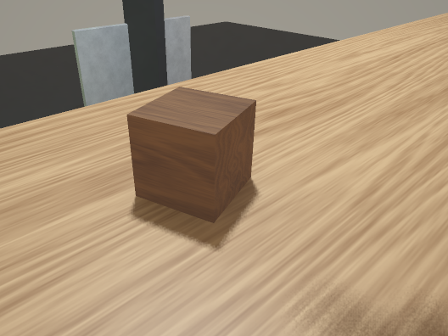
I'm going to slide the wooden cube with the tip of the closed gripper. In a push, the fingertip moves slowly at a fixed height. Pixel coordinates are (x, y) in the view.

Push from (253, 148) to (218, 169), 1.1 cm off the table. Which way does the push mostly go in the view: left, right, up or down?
left

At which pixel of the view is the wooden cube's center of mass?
(195, 148)

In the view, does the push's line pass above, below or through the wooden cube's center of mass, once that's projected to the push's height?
Below it

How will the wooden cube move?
It slides, and turns clockwise by about 15° (seen from above).
